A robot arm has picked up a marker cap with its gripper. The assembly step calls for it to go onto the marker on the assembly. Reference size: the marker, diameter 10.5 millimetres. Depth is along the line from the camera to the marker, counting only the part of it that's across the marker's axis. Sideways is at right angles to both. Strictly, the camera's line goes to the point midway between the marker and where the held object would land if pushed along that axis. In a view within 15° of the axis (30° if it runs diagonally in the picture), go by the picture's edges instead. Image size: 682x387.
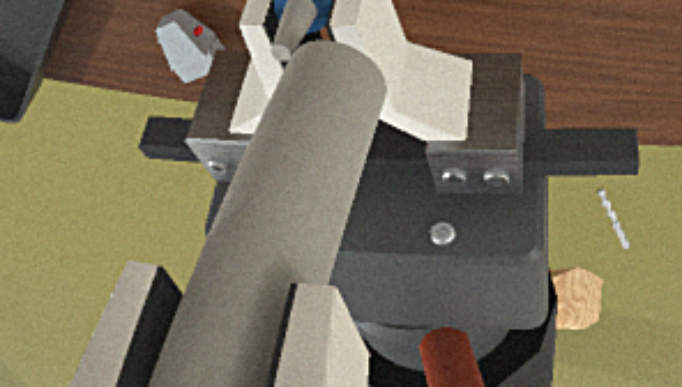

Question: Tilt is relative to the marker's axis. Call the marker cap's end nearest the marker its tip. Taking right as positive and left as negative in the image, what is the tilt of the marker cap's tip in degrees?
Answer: 2°
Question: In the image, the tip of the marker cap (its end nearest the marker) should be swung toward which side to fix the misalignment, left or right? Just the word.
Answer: left
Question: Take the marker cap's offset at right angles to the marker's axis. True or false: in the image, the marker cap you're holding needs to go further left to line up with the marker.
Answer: True
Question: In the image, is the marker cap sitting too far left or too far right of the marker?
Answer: Right
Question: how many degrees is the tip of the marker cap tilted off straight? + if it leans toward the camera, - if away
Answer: +3°
